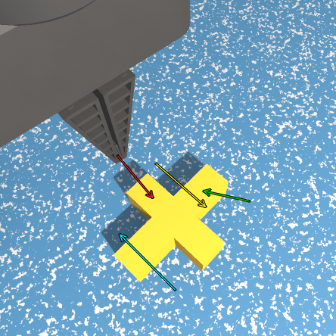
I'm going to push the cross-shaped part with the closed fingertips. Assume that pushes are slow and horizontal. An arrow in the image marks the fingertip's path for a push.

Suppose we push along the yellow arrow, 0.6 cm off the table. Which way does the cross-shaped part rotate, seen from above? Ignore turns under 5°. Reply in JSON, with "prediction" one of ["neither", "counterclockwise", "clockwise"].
{"prediction": "clockwise"}
